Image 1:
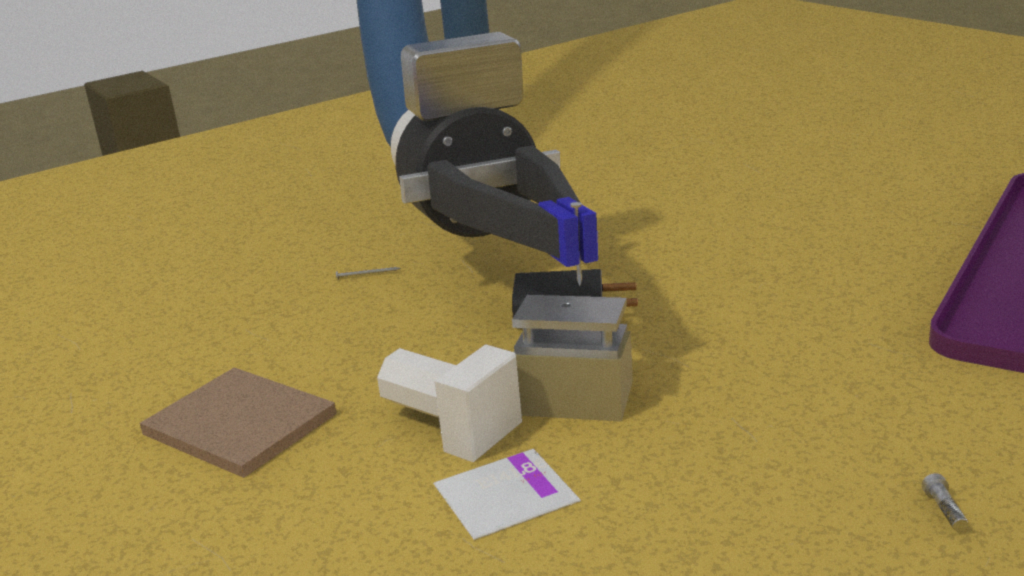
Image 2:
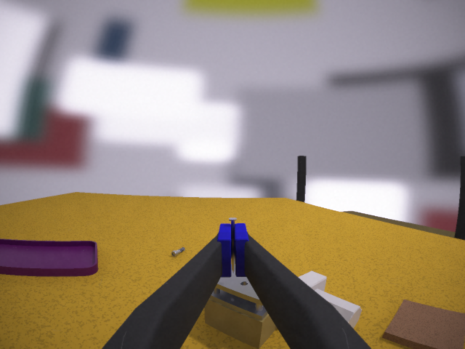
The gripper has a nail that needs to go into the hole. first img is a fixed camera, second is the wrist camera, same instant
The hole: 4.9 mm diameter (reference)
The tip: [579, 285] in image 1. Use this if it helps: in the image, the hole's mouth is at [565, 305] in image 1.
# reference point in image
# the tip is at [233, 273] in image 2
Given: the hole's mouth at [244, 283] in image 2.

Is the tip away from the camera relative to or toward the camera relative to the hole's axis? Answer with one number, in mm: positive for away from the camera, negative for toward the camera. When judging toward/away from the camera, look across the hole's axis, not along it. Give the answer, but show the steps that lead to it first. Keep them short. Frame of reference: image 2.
Image 2: tip at [233, 273], hole at [244, 283]
Image 1: tip at [579, 285], hole at [565, 305]
Let g be the gap along the axis, d the offset away from image 2's camera, and s the offset to the right in image 2
s ≈ -7.0 mm
In image 2 it looks 7.0 mm out along the axis: 0.83 g + 0.55 d + 0.02 s = 7.0
In image 1 it looks 8.5 mm out along the axis: 0.92 g - 0.36 d - 0.14 s = 8.5
Solving: g = 8.3 mm, d = 0.4 mm
So: 0.4
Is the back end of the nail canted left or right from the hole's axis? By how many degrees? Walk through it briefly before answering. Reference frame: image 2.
Tip at [233, 273]
30 mm back along its center line: [232, 231]
If it were straight, that would be at [232, 231]
The difference has a component of 0.0 px right
At about 1.61 px/mm, that's 0.0 / 1.61 = 0.0 mm
Its back end leans asin(0.0 / 30) = 0° that way
So: 0 degrees
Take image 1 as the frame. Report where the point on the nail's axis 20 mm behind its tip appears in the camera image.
[577, 243]
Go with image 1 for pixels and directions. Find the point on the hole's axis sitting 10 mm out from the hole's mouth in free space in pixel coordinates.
[564, 284]
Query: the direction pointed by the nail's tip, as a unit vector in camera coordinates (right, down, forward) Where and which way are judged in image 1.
[0.07, 0.93, 0.37]
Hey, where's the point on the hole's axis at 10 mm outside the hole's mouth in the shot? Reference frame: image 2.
[244, 271]
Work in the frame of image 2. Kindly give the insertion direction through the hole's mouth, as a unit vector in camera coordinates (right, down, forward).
[0.01, 1.00, 0.06]
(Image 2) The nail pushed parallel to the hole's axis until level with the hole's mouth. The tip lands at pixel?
[233, 283]
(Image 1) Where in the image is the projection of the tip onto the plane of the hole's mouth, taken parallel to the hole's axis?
[580, 302]
